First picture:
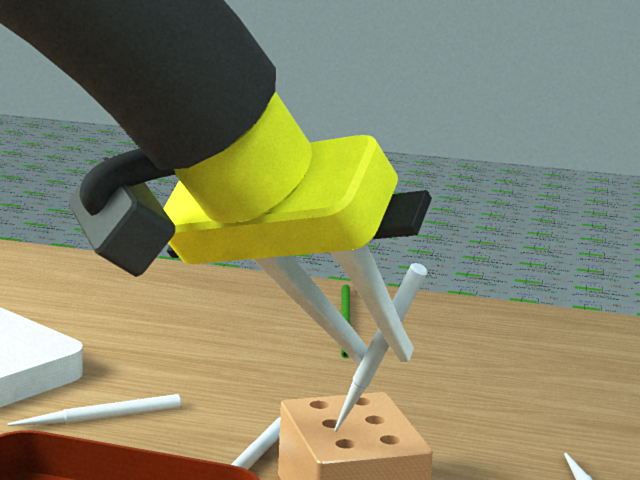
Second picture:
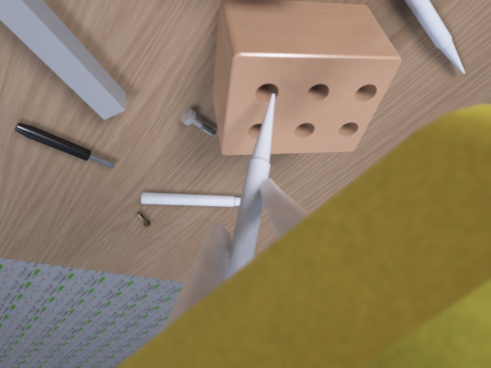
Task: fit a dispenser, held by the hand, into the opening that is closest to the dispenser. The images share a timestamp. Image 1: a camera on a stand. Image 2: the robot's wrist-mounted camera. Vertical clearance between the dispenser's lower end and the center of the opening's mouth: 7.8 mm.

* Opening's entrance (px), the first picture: (345, 443)
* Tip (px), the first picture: (335, 430)
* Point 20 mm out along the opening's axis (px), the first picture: (347, 407)
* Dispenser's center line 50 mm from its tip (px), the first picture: (374, 355)
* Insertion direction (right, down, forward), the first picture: [-0.05, 0.96, 0.29]
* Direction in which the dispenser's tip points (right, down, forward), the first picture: [-0.37, 0.80, 0.48]
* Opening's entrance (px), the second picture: (267, 93)
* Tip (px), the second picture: (273, 94)
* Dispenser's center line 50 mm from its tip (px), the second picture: (251, 203)
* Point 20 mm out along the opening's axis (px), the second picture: (276, 124)
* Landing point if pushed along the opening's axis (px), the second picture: (269, 82)
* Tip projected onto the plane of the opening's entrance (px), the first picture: (334, 444)
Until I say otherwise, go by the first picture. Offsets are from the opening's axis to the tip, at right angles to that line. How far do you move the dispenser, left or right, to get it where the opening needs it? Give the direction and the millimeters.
5 mm right
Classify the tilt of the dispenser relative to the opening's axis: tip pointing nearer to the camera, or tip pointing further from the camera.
Further
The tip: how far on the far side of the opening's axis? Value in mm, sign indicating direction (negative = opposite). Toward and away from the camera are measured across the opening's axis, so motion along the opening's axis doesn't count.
-2
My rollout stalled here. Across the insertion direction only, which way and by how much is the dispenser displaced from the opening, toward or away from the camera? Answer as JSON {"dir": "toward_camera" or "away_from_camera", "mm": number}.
{"dir": "toward_camera", "mm": 2}
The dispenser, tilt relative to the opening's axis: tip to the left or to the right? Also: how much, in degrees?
Left, 19.5°
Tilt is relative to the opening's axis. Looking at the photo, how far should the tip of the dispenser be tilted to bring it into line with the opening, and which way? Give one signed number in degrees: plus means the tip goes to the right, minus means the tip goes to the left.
19.5°
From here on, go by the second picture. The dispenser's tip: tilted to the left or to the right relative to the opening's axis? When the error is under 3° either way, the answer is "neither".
Right
